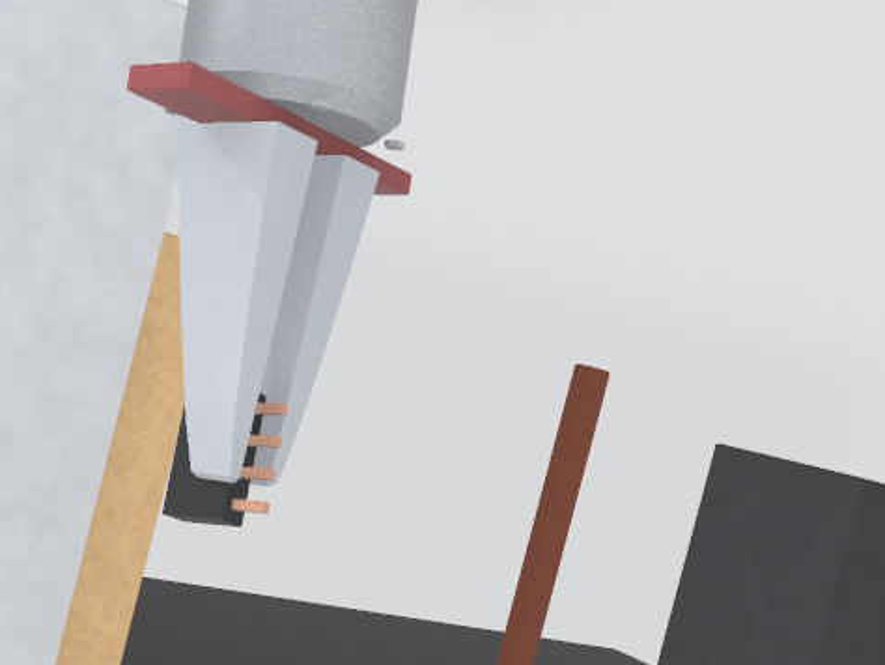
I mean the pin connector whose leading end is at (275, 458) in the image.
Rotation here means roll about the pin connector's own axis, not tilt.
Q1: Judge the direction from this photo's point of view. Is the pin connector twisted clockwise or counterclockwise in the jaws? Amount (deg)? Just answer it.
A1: clockwise, 10°
